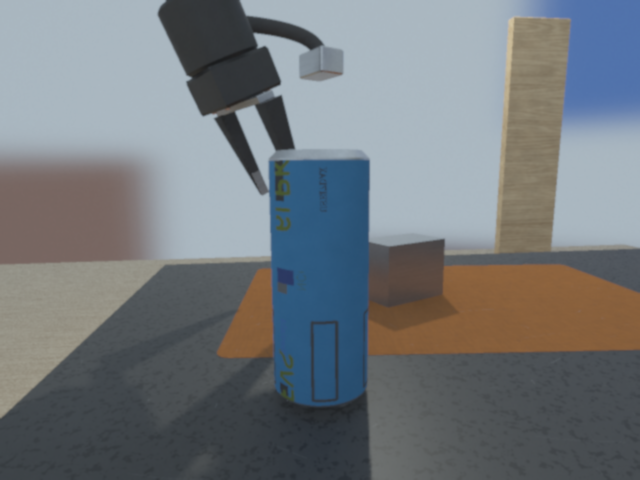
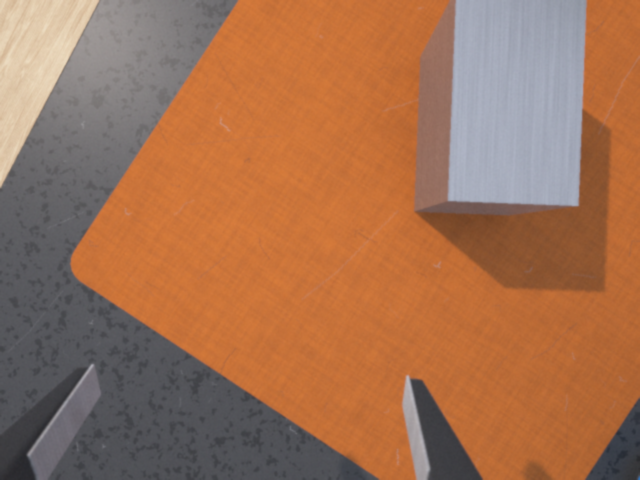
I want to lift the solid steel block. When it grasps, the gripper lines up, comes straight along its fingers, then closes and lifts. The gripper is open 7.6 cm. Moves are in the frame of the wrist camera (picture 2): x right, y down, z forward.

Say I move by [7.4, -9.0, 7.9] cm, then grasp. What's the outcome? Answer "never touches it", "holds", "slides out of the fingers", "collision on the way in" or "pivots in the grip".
holds

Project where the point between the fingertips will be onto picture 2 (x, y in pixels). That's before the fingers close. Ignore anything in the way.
[454, 112]

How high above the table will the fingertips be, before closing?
2.0 cm
